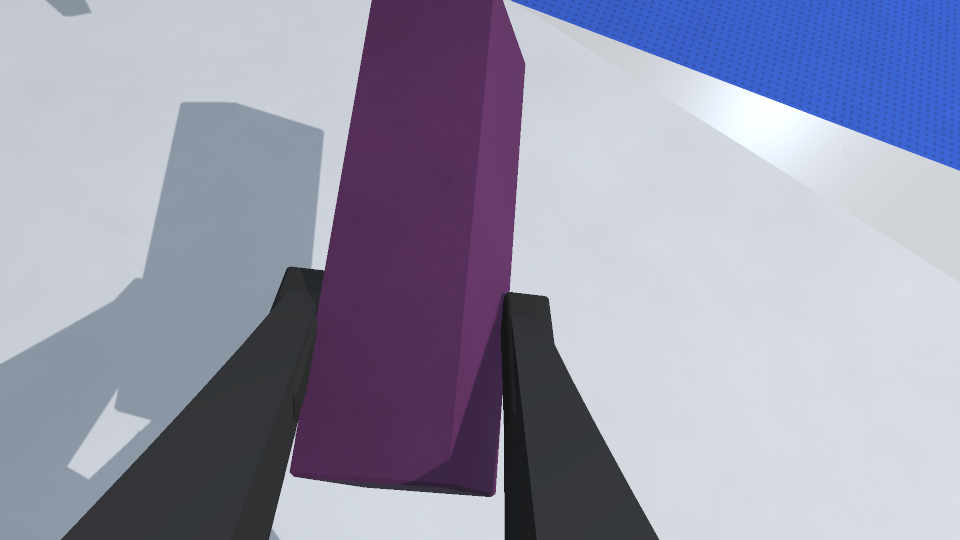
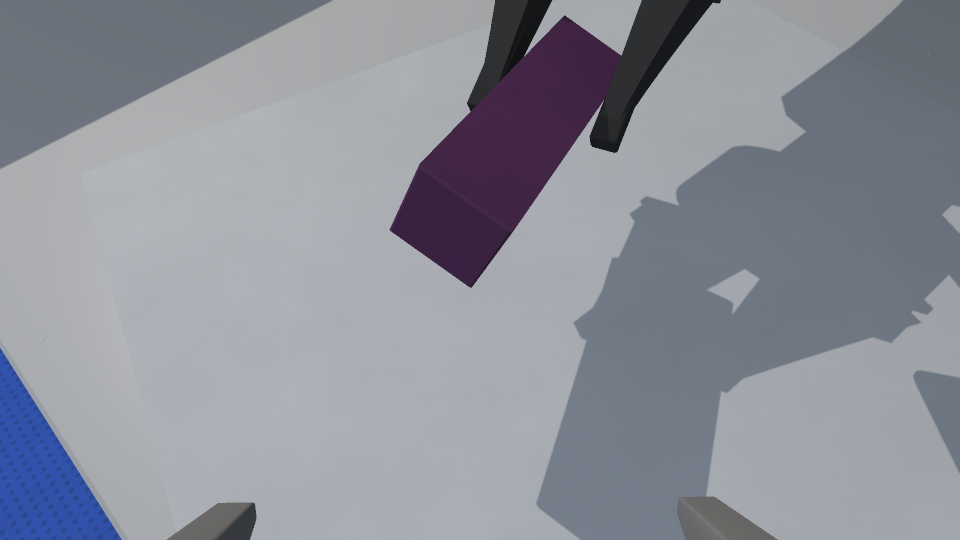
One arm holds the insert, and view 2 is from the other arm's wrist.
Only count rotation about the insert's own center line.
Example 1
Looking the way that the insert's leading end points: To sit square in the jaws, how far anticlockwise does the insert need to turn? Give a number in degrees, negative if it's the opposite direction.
-24
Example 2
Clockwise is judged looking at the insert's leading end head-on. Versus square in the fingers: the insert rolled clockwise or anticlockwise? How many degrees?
Clockwise, 24°
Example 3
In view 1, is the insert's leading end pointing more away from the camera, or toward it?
Away
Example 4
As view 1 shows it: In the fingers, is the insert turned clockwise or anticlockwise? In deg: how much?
Anticlockwise, 24°
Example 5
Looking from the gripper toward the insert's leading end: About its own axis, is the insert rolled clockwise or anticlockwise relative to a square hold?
Anticlockwise
